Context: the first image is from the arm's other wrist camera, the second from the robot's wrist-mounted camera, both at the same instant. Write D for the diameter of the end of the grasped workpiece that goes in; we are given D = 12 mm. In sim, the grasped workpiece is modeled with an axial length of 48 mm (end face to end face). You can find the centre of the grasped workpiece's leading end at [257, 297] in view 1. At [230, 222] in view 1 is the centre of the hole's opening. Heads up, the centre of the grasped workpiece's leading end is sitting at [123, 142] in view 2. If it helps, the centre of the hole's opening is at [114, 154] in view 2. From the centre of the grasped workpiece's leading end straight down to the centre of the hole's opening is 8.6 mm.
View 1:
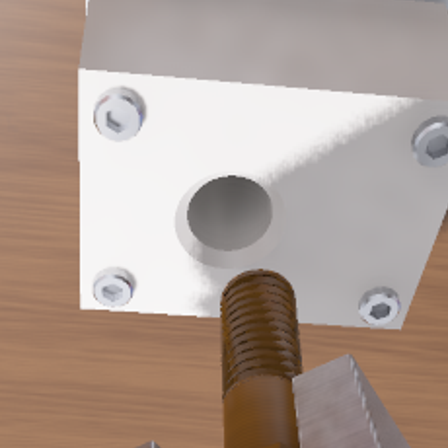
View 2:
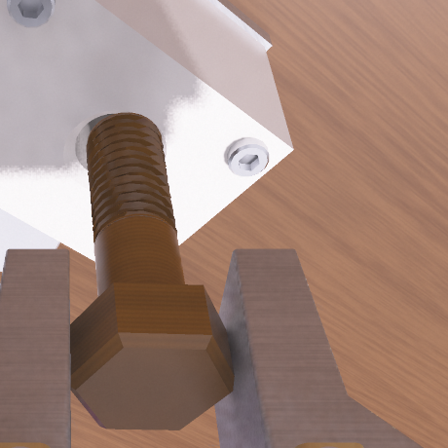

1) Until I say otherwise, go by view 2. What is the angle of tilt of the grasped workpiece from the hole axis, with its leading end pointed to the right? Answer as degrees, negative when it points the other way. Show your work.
Leading end at [123, 142]
30 mm back along its center line: [140, 282]
If it were straight, that would be at [135, 282]
The difference has a component of 4.5 px to the right
At about 7.51 px/mm, that's 4.5 / 7.51 = 0.6 mm
Its rear end leans asin(0.6 / 30) = 1° that way, so its leading end points to the left
So: -1
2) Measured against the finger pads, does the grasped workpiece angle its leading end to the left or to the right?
left
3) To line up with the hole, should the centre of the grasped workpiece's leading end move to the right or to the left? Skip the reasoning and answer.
left
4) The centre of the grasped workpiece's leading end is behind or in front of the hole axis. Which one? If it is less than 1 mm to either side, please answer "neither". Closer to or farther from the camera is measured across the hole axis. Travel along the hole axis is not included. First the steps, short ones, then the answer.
View 2: leading end at [123, 142], hole at [114, 154]
View 1: leading end at [257, 297], hole at [230, 222]
Let g be the gap along the axis, d the offset away from view 2's camera, and s the offset to the right in view 2
s ≈ 1.6 mm
In view 2 it looks -1.6 mm out along the axis: 0.62 g + 0.79 d - 0.01 s = -1.6
In view 1 it looks 11.6 mm out along the axis: 0.57 g - 0.68 d + 0.46 s = 11.6
Solving: g = 8.6 mm, d = -8.8 mm
So: in front
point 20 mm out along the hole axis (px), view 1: [235, 306]
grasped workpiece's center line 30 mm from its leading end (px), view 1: [266, 442]
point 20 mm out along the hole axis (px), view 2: [121, 235]
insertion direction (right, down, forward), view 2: [-0.01, -0.78, 0.62]
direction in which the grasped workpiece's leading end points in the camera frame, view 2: [-0.03, -0.78, 0.62]
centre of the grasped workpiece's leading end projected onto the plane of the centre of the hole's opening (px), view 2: [120, 109]
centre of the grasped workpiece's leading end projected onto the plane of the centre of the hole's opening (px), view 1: [254, 263]
